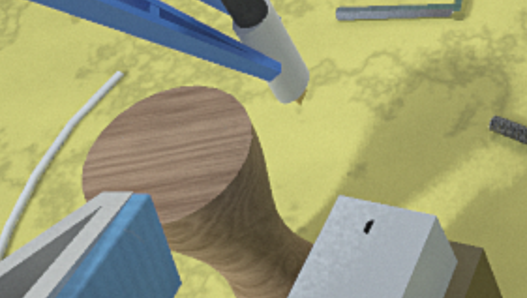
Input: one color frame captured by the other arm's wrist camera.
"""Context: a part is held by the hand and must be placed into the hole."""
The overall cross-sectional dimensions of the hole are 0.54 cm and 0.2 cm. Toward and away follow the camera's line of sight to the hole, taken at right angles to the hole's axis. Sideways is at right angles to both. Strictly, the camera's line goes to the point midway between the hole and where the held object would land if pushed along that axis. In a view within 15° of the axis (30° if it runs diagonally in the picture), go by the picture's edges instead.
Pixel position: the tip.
[300, 97]

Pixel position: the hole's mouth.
[368, 226]

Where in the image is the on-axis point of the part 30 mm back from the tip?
[249, 10]

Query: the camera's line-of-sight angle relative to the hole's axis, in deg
35°

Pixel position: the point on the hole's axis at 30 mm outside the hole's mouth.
[336, 175]

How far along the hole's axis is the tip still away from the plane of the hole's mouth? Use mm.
66.5 mm

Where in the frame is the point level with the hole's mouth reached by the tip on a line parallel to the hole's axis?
[379, 229]

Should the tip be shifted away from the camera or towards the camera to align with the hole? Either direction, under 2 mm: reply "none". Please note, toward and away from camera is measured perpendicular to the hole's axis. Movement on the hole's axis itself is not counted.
away

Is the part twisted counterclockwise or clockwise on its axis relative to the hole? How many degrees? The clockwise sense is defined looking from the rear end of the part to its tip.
Can't tell exactly from this view: probably between 3° clockwise and 31° counterclockwise. A closer look or another angle would help.
